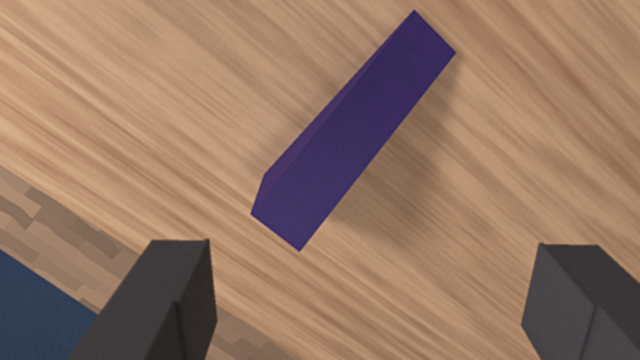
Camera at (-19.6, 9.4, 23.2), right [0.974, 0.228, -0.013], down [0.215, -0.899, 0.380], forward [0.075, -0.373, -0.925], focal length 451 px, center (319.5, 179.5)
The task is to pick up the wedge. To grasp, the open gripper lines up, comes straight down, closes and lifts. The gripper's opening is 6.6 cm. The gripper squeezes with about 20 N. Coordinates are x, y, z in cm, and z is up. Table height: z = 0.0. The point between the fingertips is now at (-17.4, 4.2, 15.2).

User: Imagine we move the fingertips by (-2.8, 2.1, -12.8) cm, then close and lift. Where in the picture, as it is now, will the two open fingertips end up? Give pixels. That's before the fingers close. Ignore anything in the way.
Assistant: (224, 64) and (371, 65)

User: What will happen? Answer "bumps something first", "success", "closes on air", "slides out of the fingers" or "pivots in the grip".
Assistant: closes on air
